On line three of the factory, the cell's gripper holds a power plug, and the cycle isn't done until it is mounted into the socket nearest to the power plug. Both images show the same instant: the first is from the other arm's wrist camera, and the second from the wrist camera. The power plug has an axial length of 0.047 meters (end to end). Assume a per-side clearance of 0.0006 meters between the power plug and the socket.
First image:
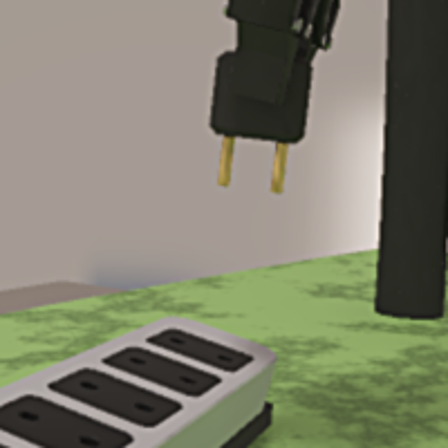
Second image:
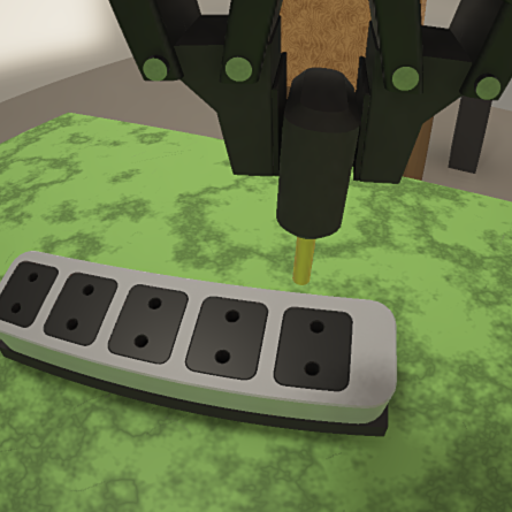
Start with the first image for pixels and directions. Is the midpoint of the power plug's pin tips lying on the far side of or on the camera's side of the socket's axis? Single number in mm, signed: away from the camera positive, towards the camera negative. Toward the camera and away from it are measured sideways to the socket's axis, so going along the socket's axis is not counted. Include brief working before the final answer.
The first image: tip at (249, 189), socket at (201, 349)
The second image: tip at (302, 255), socket at (314, 347)
Let g be the gap along the axis, d the offset away from the first image's camera, and s the offset to the right in the first image
s ≈ 2.2 mm
In the first image it looks 57.5 mm out along the axis: 0.95 g + 0.3 d = 57.5
In the second image it looks -5.4 mm across the axis (right is positive): 0.96 d + 0.28 s = -5.4
Solving: g = 62.5 mm, d = -6.3 mm
Final answer: -6.3
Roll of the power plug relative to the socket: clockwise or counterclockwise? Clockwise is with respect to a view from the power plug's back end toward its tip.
counterclockwise
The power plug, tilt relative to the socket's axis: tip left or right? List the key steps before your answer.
Tip at (249, 189)
20 mm back along its center line: (256, 132)
If it were straight, that would be at (264, 133)
The difference has a component of 7.8 px left
At about 2.93 px/mm, that's 7.8 / 2.93 = 2.7 mm
Its back end leans asin(2.7 / 20) = 8° that way, so its tip points right
Final answer: right
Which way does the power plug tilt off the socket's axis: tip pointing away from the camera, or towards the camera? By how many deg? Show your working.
If it were straight, the power plug would be seen about 83° from end-on
It's seen about 89° from end-on
Its back end leans 89 - 83 = 6° away from the camera, so its tip points towards the camera
Final answer: 6 deg towards
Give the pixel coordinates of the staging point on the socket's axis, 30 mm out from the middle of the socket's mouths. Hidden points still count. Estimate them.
(221, 272)
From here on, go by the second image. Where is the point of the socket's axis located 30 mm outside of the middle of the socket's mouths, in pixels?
(318, 307)
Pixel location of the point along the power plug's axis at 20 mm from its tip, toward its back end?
(310, 194)
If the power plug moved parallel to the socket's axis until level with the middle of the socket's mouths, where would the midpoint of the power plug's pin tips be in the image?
(300, 354)
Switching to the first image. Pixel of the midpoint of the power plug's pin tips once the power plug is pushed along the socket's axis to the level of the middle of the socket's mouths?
(205, 355)
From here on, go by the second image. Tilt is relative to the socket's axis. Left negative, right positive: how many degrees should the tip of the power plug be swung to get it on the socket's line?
4°
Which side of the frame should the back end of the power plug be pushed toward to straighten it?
Left
